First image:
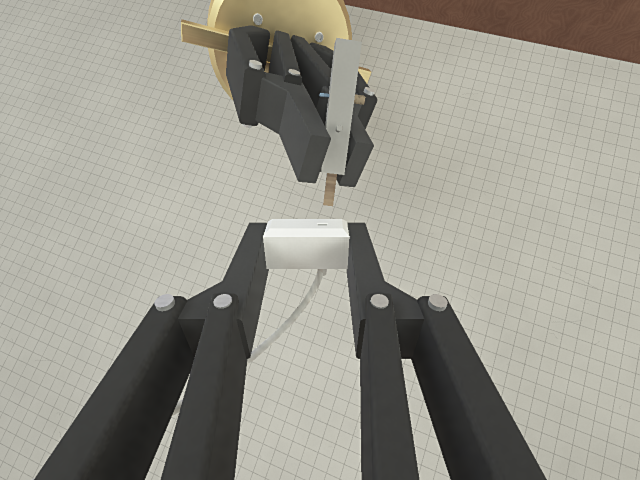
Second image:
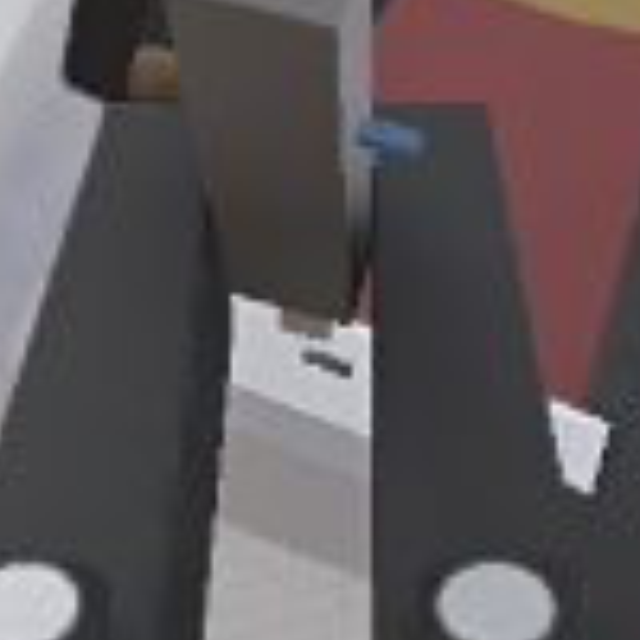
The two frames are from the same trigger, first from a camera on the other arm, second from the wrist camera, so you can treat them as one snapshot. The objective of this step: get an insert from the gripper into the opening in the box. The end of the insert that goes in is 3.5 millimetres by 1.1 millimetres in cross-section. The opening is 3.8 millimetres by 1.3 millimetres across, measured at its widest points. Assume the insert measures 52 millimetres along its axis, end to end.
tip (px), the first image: (328, 205)
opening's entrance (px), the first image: (322, 224)
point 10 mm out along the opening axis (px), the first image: (322, 198)
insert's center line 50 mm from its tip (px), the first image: (346, 50)
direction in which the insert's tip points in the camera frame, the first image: [-0.12, 0.97, 0.23]
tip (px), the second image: (307, 330)
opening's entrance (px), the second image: (327, 361)
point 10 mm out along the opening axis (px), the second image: (355, 286)
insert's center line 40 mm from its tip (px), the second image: (279, 75)
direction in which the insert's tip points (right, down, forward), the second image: [0.00, 0.41, 0.91]
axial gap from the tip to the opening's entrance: 6 mm
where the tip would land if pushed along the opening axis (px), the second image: (291, 377)
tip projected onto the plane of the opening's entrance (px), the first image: (327, 221)
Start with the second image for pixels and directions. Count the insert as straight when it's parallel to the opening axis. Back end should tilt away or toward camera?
away
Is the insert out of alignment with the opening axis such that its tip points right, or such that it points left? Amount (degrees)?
right, 7°
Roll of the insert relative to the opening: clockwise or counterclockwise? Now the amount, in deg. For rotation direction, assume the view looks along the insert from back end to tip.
Unclear from this view: probably between 19° clockwise and 17° counterclockwise. I'd look again from closer, or from another side.
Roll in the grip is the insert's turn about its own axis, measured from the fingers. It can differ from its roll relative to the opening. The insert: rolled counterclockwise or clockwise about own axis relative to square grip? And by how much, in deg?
Unclear from this view: probably between 28° clockwise and 8° counterclockwise. I'd look again from closer, or from another side.
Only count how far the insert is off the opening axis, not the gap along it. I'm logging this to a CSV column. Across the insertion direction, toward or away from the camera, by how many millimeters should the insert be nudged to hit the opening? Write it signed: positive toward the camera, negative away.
-2
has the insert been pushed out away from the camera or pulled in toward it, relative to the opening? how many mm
pulled in toward the camera, 2 mm
